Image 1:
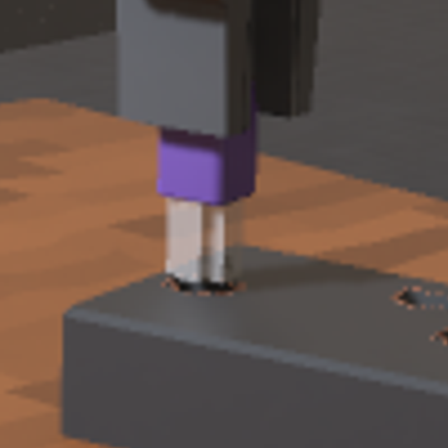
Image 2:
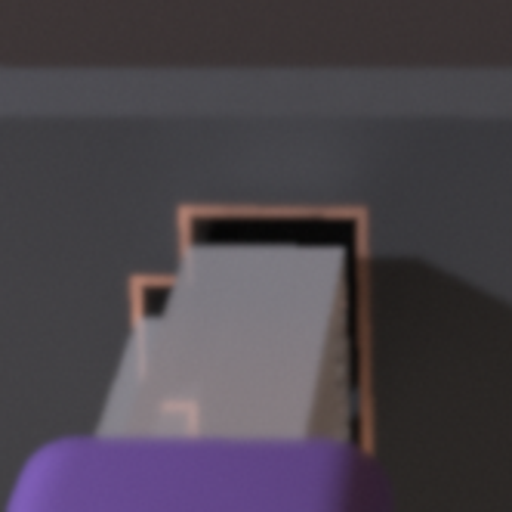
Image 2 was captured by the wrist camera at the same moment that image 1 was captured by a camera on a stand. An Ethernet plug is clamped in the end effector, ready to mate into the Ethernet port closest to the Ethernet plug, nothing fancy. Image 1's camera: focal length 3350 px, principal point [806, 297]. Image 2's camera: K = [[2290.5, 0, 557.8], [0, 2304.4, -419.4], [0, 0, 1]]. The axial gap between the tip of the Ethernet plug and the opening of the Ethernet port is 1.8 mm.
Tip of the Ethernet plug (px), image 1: [204, 275]
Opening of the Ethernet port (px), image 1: [204, 285]
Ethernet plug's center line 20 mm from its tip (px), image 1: [207, 167]
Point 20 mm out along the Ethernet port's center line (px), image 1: [208, 177]
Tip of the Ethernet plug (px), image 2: [270, 368]
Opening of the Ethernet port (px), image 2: [277, 344]
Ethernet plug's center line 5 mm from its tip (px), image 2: [253, 437]
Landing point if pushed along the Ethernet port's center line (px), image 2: [275, 343]
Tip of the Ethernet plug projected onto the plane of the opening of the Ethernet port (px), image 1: [203, 285]
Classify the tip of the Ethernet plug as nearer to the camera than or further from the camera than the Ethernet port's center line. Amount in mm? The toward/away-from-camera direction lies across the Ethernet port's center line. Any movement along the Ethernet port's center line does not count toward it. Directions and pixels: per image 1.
Nearer, 0.1 mm
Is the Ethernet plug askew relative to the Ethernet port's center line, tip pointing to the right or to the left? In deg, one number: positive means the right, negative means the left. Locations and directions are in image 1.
0
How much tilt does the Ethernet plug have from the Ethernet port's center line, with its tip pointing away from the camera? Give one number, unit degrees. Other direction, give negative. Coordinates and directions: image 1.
0
